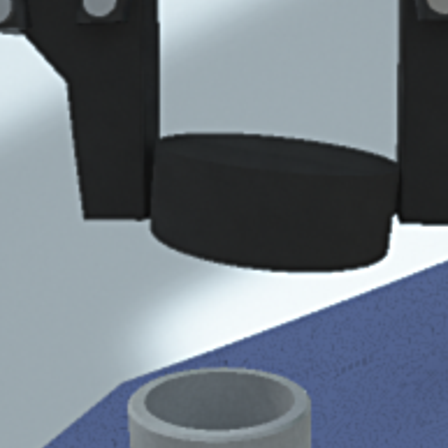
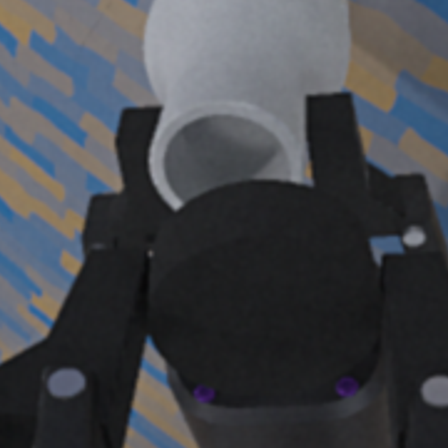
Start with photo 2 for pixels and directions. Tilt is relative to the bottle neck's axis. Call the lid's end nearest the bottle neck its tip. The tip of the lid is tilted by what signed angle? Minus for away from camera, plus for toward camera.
+1.9°
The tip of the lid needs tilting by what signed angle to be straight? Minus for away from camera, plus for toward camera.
-1.9°
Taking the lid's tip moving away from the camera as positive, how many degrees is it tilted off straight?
-1.9°
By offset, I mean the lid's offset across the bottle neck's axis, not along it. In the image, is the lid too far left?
No
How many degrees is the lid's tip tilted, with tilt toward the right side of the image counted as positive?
-6.4°
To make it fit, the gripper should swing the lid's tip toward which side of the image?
Right
